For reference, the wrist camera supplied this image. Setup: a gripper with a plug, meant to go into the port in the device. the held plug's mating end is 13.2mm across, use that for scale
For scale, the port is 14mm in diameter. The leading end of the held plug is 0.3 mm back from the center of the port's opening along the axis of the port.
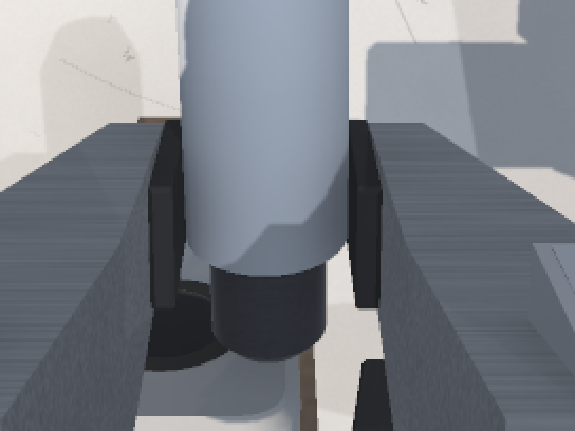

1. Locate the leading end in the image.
x=269, y=337
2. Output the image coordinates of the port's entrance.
x=166, y=322
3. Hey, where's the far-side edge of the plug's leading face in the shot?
x=267, y=314
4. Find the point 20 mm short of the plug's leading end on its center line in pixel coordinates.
x=266, y=183
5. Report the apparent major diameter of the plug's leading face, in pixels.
79
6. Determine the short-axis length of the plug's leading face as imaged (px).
48
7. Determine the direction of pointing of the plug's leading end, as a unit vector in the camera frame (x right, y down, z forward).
[0.02, 0.95, 0.30]
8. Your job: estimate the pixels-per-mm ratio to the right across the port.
8.4
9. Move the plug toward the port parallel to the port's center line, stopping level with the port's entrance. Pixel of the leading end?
x=269, y=339
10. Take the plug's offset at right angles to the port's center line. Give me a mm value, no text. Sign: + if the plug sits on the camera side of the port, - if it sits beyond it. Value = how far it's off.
4.2
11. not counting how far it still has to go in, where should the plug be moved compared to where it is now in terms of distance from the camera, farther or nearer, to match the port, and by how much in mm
farther, 4.2 mm
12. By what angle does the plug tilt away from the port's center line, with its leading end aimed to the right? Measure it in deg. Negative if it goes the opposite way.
1.0
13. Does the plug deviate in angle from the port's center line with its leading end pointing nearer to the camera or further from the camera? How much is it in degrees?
1.2° further
